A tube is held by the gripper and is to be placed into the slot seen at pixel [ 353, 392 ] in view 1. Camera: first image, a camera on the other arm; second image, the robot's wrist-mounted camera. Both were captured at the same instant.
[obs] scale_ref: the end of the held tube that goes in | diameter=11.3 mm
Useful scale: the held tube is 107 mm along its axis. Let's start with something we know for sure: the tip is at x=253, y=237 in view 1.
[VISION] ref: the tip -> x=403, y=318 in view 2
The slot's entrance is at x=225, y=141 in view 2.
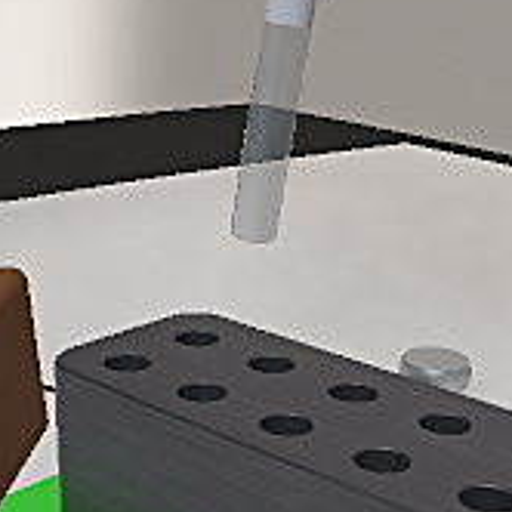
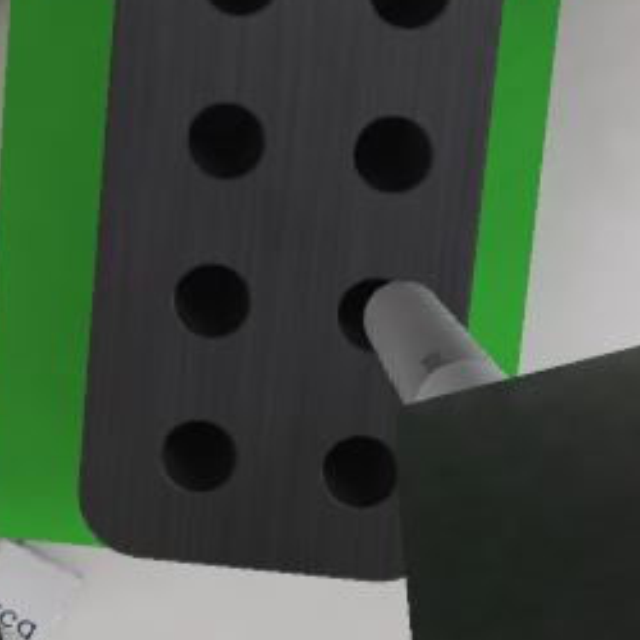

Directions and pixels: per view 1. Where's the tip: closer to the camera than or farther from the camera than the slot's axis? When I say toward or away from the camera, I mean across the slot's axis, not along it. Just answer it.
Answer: Closer
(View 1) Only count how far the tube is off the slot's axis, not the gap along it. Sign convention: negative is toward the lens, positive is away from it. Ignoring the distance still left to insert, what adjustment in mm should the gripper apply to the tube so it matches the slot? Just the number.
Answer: 10.3
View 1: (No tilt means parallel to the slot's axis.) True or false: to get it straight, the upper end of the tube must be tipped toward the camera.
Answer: False
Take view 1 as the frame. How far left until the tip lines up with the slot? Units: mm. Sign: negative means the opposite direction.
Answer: -28.2
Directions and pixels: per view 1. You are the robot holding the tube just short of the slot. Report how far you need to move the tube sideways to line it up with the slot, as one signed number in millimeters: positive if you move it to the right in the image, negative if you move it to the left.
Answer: +28.2 mm
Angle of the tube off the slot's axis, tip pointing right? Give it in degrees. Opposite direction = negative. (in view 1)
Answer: -5
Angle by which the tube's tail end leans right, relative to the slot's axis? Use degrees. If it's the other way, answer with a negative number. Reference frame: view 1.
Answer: 5
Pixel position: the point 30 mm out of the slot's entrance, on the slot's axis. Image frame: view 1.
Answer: x=362, y=285
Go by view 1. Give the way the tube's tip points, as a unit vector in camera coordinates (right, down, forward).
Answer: [-0.19, 0.93, 0.32]
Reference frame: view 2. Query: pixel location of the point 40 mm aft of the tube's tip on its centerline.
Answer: x=448, y=384
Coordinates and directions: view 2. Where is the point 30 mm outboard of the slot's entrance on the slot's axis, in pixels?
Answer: x=233, y=174
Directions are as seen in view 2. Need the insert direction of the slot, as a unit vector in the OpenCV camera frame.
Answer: [0.08, -0.12, 0.99]
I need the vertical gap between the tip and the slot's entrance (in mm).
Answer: 43.8 mm
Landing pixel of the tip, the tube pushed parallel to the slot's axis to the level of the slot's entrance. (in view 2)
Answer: x=363, y=246
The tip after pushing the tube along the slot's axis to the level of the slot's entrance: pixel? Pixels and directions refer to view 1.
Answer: x=245, y=401
